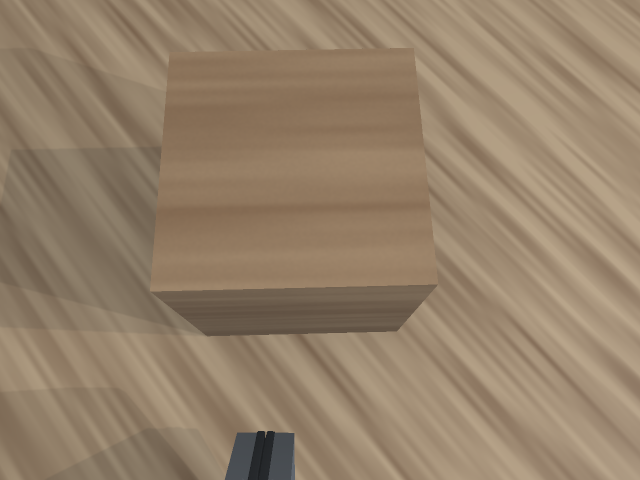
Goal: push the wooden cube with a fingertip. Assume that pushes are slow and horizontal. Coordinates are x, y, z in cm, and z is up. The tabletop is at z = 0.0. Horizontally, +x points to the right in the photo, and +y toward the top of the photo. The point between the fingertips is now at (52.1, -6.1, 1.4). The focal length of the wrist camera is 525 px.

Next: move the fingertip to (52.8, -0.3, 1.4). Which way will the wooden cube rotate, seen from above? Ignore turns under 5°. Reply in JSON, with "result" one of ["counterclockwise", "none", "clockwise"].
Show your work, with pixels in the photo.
The push goes from (267, 479) to (302, 214).
In the photo, it goes mostly up.
The center of mass is at (297, 209). Projected to the push's height, it's at (299, 224).
The push's line passes through the center of mass.
Pushing up, through the center of mass, slides it with almost no turn.
Answer: {"result": "none"}
